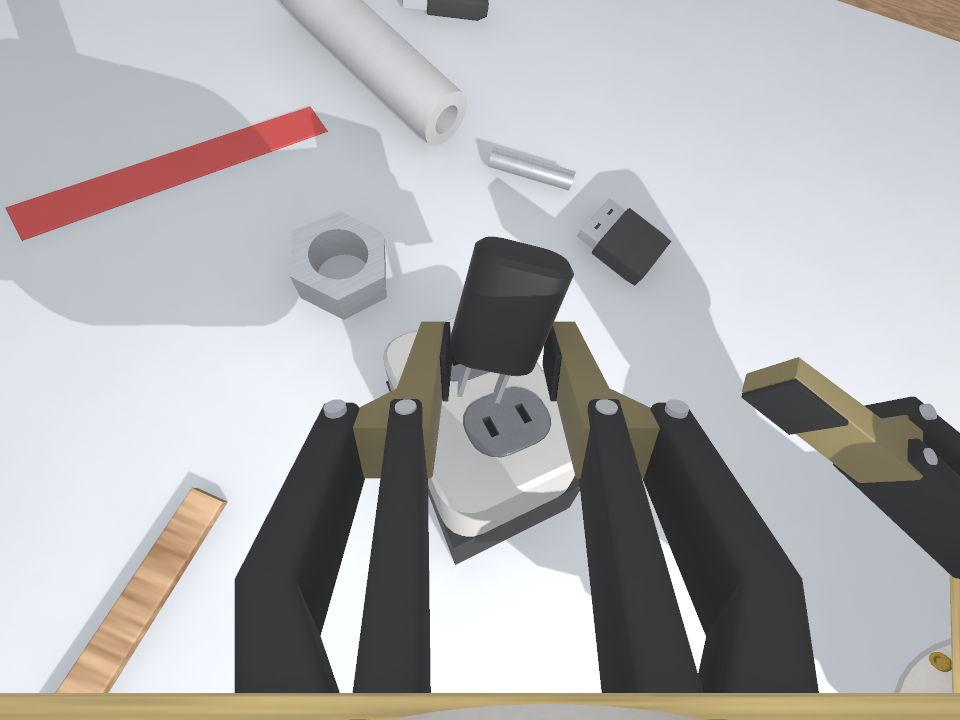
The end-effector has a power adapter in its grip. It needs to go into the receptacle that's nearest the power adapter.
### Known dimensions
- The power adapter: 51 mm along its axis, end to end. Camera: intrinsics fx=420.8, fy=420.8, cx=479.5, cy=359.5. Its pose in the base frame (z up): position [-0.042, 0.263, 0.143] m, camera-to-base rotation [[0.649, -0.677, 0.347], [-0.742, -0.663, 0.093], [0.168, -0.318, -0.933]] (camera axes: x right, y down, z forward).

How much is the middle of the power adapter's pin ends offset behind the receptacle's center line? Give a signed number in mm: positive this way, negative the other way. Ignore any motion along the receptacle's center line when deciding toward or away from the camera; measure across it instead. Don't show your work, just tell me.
3.6
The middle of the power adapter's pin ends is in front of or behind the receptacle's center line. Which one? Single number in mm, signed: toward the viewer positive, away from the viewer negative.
-3.6
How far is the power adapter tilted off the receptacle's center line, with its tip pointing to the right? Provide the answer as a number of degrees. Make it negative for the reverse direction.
-12
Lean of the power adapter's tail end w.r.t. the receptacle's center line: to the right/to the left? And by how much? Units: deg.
Right, 12 degrees
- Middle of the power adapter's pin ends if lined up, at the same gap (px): [509, 406]
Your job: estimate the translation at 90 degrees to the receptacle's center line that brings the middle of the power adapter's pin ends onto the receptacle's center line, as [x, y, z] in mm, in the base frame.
[3.1, -10.4, 2.9]
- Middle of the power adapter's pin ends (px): [477, 394]
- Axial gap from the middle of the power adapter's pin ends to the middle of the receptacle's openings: 8.7 mm
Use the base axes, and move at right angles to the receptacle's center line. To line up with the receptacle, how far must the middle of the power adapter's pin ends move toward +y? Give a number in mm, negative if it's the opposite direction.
-10.4
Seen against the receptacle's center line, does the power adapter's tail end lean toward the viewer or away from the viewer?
Away
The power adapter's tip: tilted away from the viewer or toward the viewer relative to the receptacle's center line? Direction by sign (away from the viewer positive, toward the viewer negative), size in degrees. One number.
-18
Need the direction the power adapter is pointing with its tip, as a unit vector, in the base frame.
[-0.50, -0.28, -0.82]
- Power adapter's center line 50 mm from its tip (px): [525, 257]
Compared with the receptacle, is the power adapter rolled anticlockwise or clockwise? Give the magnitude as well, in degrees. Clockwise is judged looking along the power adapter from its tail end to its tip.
Clockwise, 25 degrees
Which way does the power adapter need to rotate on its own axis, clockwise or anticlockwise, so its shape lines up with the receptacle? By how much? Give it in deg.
Anticlockwise, 25 degrees
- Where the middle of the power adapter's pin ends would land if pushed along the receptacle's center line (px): [477, 407]
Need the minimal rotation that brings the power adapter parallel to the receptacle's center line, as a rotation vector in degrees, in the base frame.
[1, -21, 7]
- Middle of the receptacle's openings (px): [507, 419]
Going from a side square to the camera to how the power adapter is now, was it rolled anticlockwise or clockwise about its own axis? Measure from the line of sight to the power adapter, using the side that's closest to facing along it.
Anticlockwise
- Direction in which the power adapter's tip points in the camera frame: [-0.26, 0.78, 0.57]
